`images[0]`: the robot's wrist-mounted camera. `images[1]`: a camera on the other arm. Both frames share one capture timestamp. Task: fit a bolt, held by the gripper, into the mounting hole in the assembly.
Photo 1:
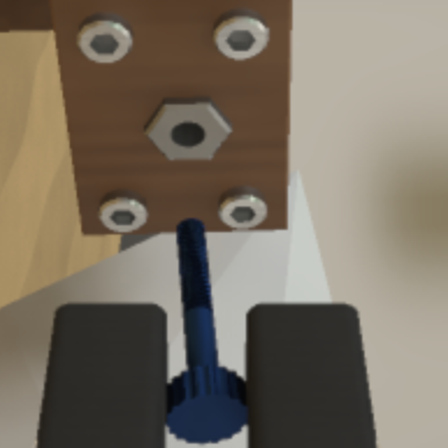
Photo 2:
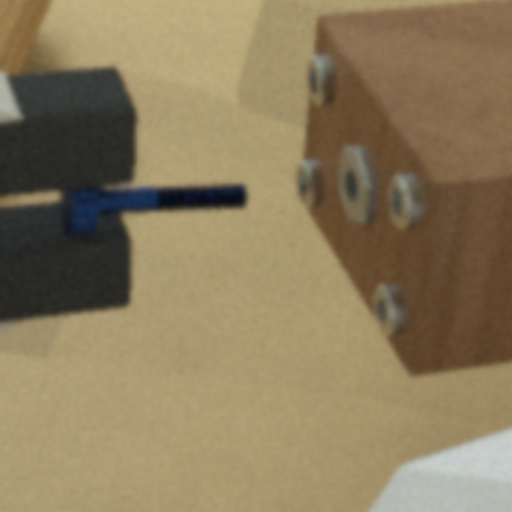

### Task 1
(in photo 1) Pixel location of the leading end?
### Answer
(190, 227)
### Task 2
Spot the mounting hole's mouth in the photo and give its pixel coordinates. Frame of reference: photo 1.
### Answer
(188, 134)
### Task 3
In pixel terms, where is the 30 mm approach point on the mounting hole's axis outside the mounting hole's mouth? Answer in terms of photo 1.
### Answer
(186, 388)
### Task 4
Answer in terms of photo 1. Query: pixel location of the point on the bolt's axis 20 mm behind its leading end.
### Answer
(207, 415)
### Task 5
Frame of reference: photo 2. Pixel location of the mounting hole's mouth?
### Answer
(351, 186)
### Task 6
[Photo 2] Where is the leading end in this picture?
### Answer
(244, 196)
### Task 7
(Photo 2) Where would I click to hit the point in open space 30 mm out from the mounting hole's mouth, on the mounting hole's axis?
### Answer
(95, 215)
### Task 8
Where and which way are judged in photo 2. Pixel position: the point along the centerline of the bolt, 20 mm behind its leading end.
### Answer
(70, 202)
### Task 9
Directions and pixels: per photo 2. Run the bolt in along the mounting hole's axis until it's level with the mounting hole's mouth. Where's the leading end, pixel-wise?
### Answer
(351, 183)
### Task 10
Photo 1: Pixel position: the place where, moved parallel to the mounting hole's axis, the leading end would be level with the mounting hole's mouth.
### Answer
(190, 134)
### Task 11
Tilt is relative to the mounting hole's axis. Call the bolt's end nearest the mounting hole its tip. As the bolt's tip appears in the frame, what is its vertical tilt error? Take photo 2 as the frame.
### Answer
Tip tilted down
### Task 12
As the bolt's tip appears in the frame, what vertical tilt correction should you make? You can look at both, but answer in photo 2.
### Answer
Tip tilted up
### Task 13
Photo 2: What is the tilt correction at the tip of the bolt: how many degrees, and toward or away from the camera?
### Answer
2° toward the camera
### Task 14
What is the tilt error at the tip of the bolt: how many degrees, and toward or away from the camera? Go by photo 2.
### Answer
2° away from the camera
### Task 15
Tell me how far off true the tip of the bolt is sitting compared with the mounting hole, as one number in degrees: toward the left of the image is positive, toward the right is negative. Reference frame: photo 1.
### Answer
4°
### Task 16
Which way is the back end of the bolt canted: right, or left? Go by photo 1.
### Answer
It's canted right.
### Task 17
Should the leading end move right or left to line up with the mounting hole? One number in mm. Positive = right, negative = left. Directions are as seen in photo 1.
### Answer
-0.3
